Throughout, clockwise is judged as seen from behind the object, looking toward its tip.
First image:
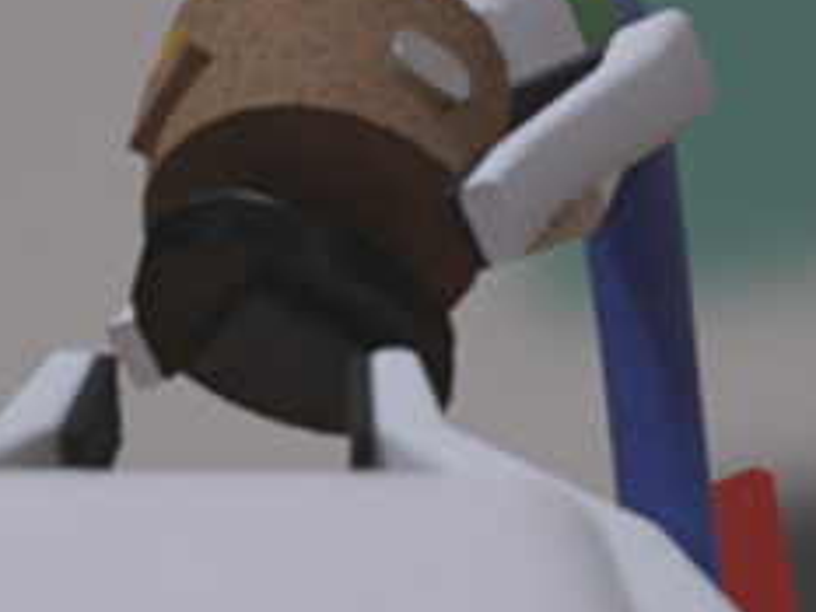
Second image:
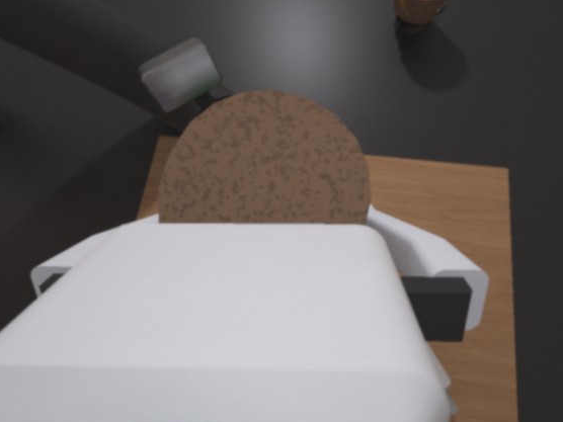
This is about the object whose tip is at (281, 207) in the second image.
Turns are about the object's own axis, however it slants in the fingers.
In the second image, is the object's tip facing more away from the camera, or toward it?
Away
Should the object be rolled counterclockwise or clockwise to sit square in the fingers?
Counterclockwise
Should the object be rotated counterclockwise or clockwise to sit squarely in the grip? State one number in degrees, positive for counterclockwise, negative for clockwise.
23
